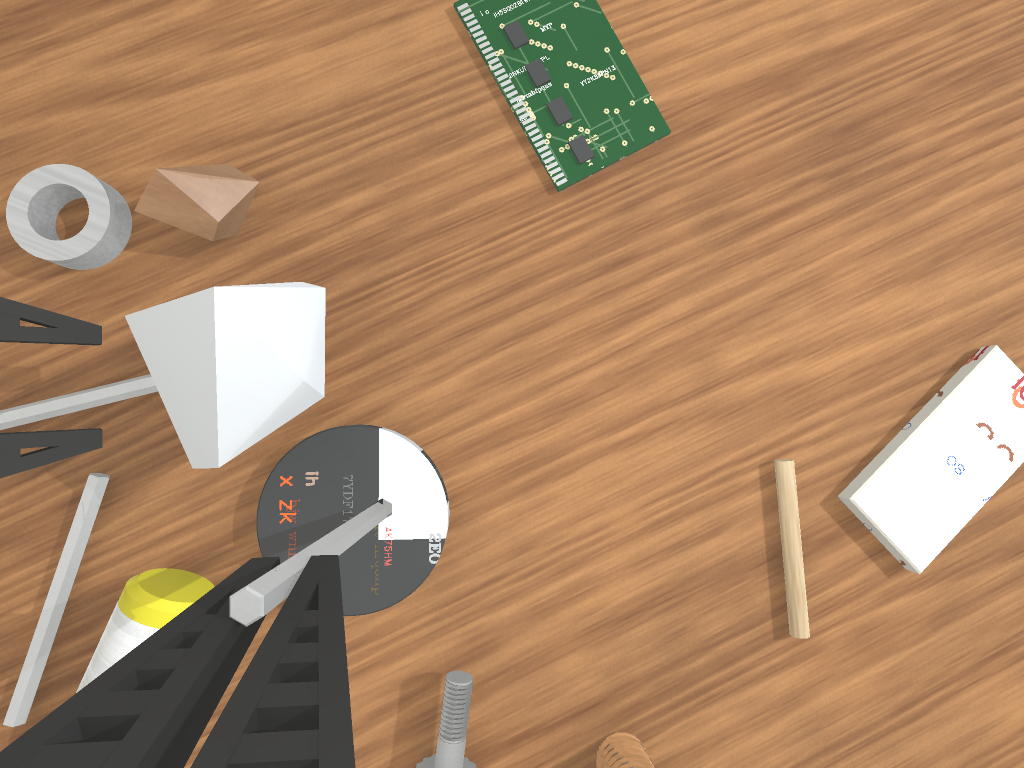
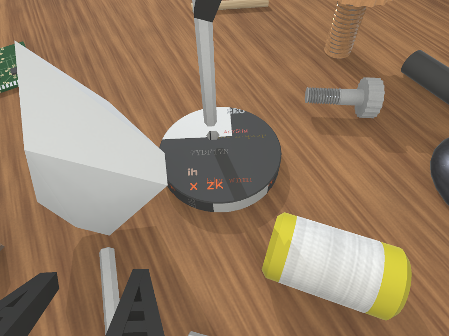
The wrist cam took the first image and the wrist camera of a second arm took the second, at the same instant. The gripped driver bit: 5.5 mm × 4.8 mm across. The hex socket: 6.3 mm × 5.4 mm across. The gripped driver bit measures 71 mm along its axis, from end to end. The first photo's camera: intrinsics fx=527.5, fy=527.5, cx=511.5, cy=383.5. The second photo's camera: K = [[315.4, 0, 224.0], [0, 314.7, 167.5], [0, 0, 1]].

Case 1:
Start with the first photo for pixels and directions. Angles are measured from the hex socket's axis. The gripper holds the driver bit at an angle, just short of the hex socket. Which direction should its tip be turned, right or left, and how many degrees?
Left, 4 degrees
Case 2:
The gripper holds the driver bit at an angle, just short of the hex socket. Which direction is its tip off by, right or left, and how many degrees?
Right, 4 degrees
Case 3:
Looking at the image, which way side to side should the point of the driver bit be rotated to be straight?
Left
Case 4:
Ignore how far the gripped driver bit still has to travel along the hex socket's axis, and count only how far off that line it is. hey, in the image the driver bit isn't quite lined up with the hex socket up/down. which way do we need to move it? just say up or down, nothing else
down
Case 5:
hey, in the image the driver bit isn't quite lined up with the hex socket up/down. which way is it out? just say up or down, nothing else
up
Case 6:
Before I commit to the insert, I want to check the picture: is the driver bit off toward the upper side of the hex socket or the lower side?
It's off toward the upper side in the picture.
